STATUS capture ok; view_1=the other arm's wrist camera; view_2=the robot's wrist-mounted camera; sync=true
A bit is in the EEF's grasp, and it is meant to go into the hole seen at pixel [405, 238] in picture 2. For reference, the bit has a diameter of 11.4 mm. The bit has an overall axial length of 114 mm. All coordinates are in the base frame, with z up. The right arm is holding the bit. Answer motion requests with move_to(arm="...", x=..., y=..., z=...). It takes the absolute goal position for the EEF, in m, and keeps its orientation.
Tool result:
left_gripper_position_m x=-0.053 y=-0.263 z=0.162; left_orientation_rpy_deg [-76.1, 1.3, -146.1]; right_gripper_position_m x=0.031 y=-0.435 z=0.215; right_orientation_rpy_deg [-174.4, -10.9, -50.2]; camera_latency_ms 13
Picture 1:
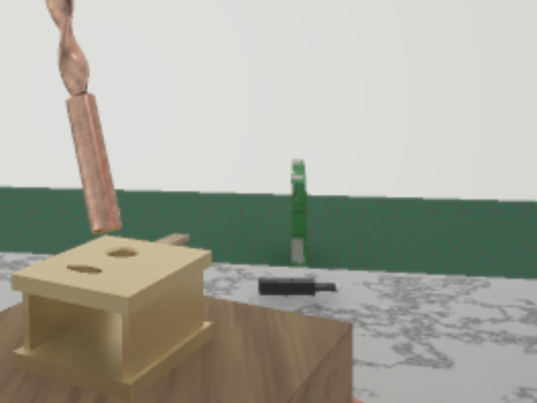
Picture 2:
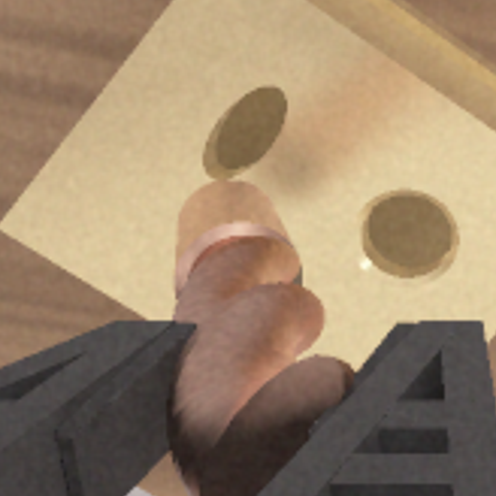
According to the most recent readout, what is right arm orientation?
[-174.4, -10.9, -50.2]
